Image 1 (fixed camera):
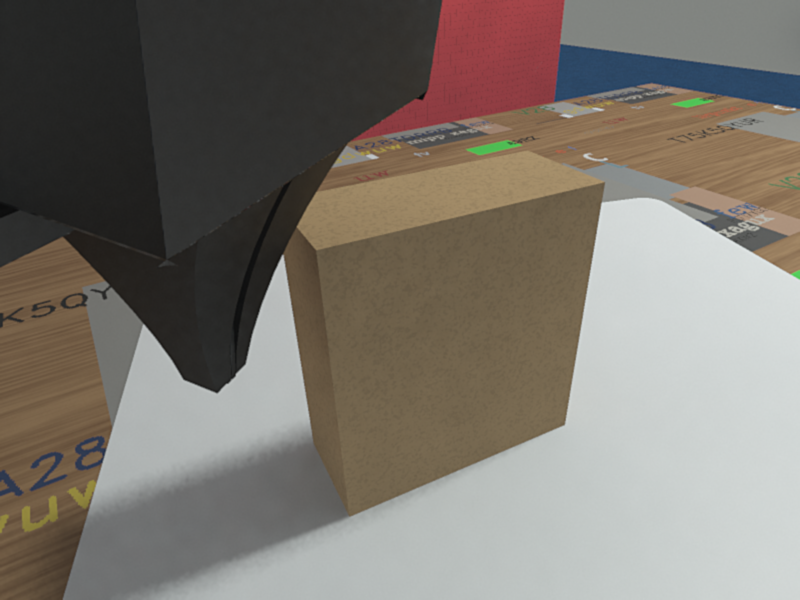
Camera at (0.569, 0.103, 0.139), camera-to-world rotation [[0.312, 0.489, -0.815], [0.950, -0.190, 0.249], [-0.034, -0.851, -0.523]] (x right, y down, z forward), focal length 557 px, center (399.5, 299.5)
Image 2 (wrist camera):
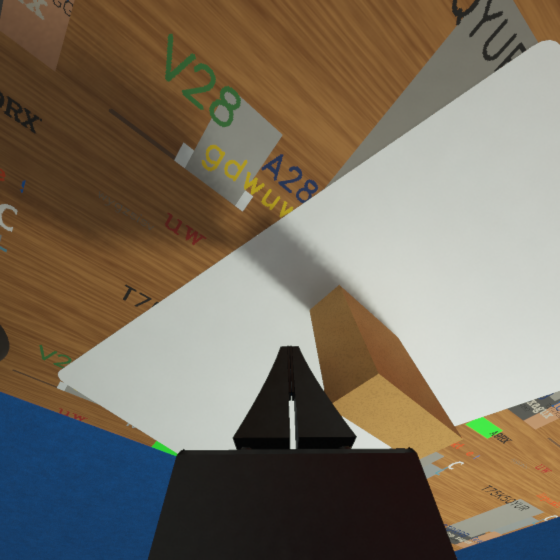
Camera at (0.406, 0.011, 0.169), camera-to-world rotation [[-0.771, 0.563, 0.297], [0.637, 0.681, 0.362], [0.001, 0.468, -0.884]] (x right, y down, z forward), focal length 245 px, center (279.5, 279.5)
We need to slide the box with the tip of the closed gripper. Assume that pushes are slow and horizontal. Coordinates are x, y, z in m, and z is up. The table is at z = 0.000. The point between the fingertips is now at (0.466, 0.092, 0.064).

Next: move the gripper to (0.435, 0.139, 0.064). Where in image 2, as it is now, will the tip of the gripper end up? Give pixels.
(377, 370)

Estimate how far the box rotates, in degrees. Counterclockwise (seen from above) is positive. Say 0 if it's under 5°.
-10

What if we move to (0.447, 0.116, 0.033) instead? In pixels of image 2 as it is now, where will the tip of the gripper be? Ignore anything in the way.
(330, 324)
